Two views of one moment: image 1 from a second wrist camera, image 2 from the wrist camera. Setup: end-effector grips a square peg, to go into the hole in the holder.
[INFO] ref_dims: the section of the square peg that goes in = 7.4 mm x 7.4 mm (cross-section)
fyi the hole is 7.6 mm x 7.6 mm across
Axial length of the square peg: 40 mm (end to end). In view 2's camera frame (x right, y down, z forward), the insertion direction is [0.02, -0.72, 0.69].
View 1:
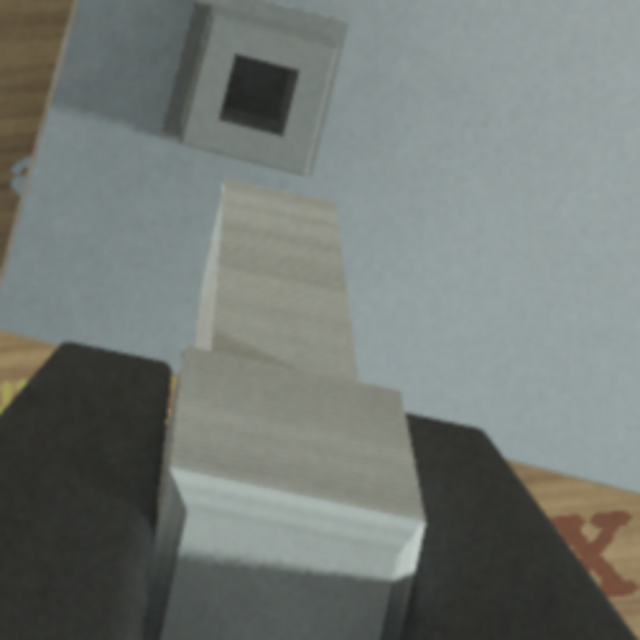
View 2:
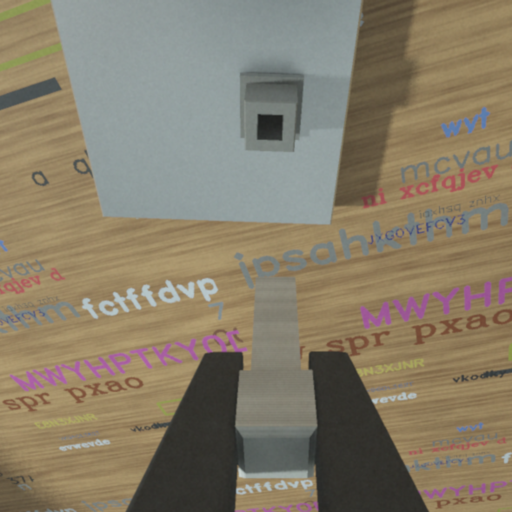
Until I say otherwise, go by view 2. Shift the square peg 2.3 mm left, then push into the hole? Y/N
No. Swing the square peg's tail end 8.5 deg farther from the camera, pivoting on its tip. Turn it 2.6 deg clockwise, as seen from its tail end. Then make that move, and guide it straight in.

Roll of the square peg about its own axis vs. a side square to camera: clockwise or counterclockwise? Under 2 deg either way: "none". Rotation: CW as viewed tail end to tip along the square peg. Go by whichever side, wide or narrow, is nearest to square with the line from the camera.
none
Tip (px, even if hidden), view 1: (268, 243)
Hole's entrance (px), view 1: (259, 95)
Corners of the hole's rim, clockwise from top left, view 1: (235, 53), (299, 70), (283, 137), (218, 120)
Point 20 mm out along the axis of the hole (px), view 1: (266, 124)
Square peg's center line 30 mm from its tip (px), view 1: (269, 498)
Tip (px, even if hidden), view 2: (275, 292)
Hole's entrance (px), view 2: (270, 127)
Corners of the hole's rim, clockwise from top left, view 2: (257, 113), (283, 114), (282, 140), (256, 139)
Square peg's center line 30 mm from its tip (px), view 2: (276, 405)
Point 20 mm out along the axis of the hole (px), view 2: (268, 161)
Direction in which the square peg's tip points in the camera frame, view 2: [0.01, -0.61, 0.79]
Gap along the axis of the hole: 71.2 mm
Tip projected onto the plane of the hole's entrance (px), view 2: (277, 128)
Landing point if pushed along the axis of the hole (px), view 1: (240, 89)
